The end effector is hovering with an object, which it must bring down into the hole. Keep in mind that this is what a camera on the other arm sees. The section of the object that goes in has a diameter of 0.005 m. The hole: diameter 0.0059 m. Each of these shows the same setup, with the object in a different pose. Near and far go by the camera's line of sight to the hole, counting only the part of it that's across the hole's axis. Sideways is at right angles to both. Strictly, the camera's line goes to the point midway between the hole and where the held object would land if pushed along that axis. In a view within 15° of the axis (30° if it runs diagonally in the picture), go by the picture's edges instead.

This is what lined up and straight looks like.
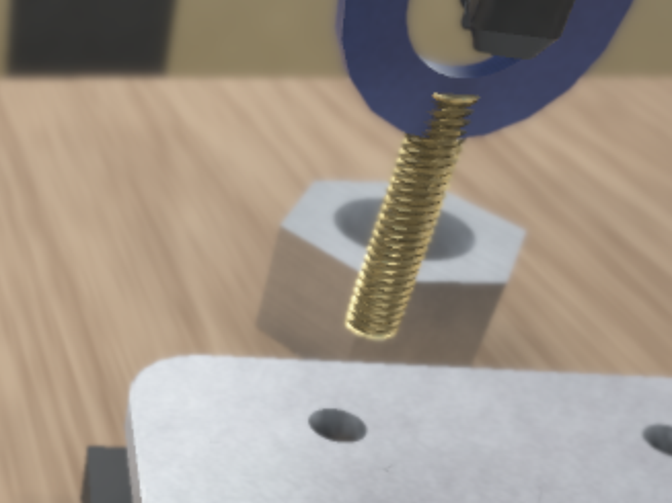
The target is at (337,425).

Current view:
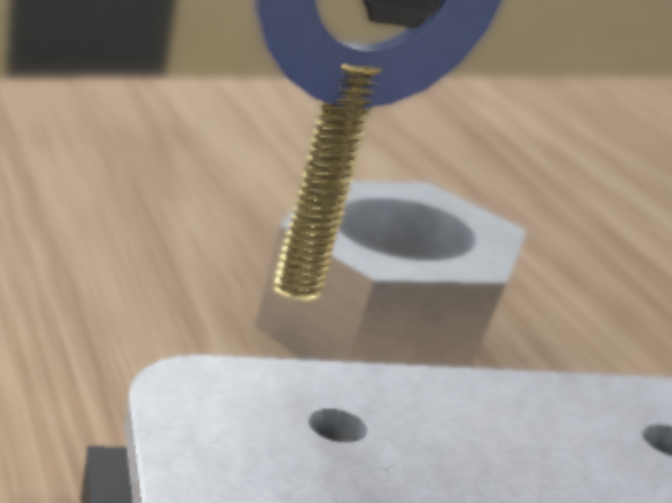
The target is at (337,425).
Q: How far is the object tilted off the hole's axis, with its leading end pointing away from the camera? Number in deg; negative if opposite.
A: -7
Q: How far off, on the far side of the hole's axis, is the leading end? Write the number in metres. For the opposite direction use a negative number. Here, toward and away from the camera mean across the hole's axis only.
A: 0.0081
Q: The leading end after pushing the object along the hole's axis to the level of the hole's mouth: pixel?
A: (276,367)

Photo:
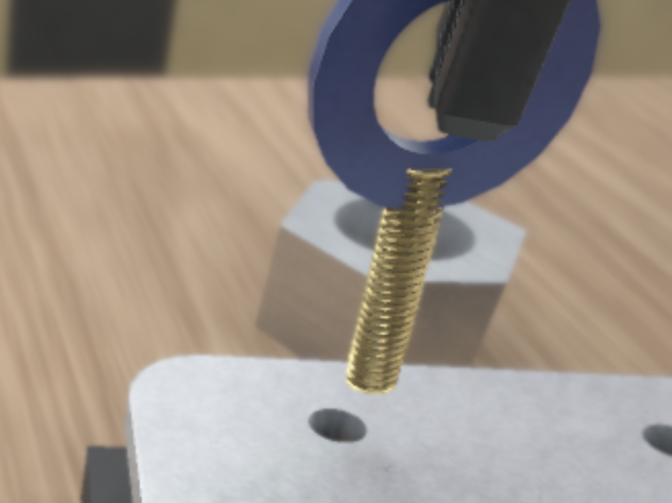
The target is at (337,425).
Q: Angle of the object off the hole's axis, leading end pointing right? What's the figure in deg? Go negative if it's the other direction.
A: 5
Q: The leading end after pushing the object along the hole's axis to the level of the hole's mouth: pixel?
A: (354,427)

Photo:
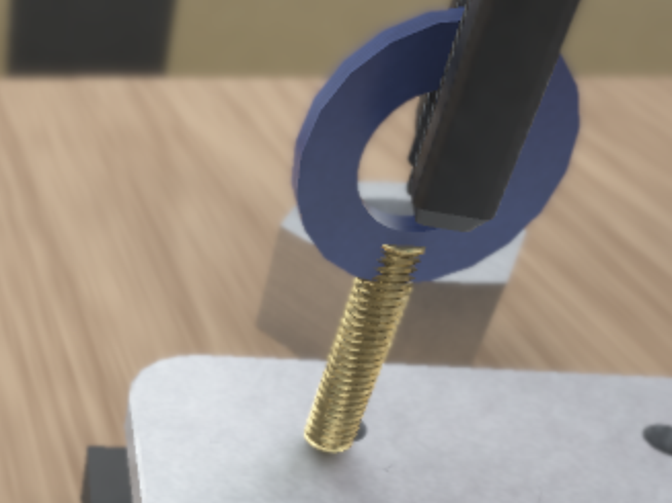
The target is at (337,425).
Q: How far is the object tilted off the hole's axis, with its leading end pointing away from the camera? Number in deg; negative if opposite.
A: 1
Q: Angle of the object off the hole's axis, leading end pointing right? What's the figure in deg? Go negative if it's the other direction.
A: -1
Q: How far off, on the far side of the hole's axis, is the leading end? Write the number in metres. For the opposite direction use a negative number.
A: -0.0030
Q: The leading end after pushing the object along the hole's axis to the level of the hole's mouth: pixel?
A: (327,439)

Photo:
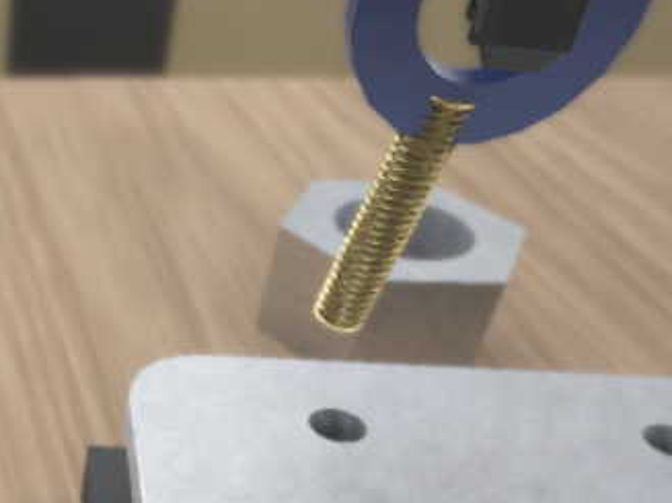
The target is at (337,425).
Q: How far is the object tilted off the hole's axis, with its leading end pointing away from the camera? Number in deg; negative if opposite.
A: 2
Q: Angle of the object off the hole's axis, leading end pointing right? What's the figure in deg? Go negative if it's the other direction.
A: -8
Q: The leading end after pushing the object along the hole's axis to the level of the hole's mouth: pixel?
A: (306,418)

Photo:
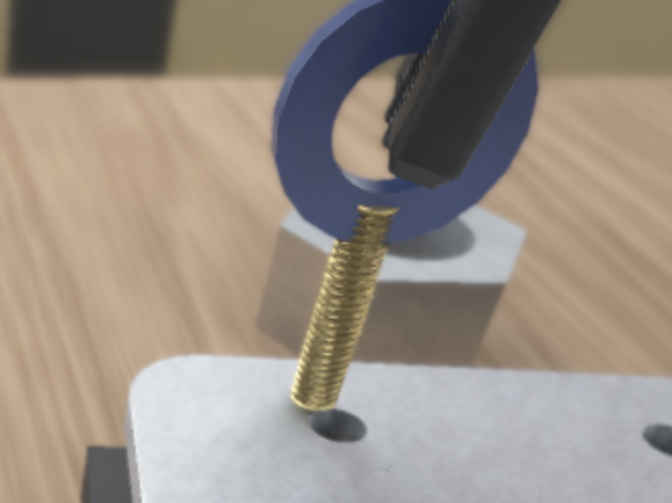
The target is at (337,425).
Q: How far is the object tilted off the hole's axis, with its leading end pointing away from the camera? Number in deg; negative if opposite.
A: 0
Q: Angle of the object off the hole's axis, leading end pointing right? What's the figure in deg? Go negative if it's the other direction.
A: 0
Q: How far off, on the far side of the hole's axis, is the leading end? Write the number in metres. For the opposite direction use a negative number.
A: 0.0035
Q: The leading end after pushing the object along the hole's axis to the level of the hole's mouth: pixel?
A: (312,399)

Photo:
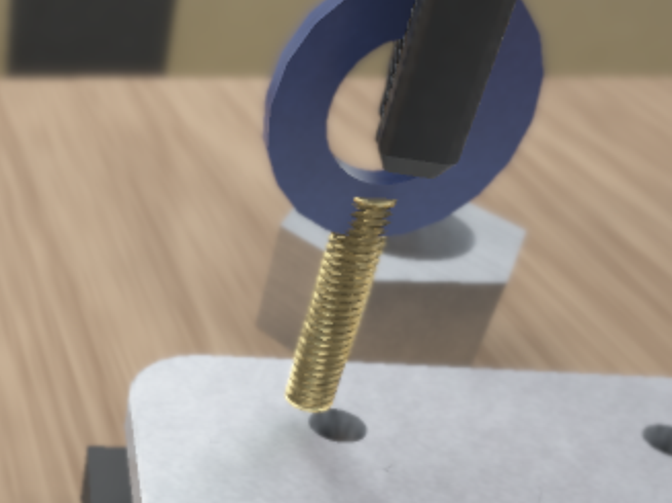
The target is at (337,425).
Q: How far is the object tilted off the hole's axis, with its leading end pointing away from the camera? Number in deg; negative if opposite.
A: 0
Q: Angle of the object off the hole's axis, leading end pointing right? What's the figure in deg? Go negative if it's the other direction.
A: 0
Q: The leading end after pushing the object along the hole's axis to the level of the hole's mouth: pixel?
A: (301,419)
